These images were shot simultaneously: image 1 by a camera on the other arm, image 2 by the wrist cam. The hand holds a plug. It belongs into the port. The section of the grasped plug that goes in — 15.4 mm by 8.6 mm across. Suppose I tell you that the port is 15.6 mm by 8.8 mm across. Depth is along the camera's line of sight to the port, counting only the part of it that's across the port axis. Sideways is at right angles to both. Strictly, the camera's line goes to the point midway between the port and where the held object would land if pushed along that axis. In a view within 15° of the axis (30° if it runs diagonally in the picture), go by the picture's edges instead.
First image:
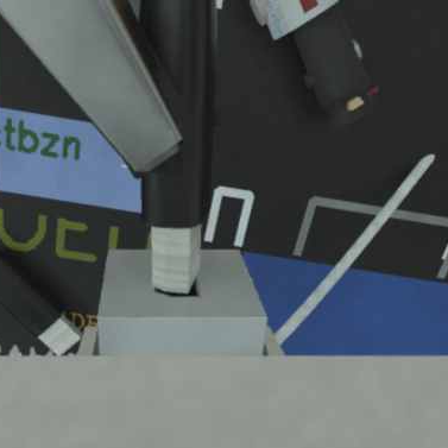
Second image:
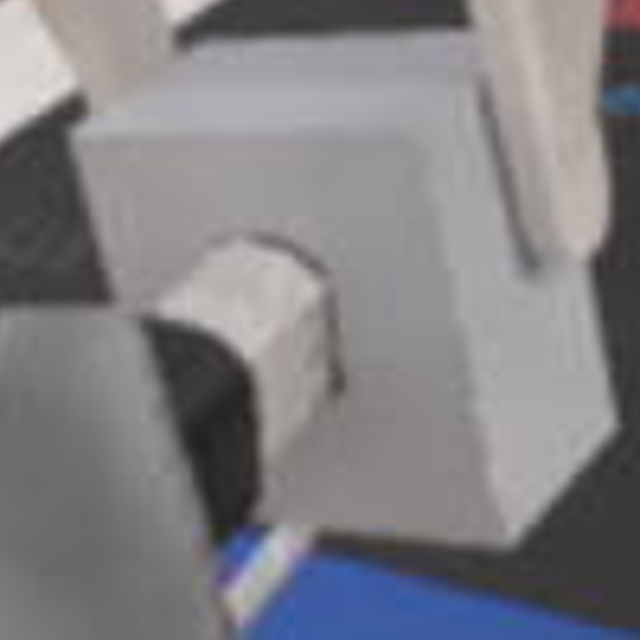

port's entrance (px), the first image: [175, 281]
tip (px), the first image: [175, 279]
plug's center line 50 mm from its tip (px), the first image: [178, 24]
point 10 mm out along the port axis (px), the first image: [177, 239]
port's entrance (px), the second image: [287, 325]
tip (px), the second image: [284, 327]
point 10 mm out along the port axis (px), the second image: [223, 381]
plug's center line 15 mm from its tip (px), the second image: [190, 420]
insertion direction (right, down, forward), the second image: [0.54, -0.48, 0.69]
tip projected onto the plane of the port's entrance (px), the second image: [287, 324]
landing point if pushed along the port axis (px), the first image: [175, 281]
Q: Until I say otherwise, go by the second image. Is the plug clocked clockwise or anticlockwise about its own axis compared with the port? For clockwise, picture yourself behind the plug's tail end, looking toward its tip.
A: clockwise
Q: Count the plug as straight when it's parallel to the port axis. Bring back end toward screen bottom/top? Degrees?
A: Toward screen top, 3°
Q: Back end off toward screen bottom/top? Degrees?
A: Toward screen bottom, 3°
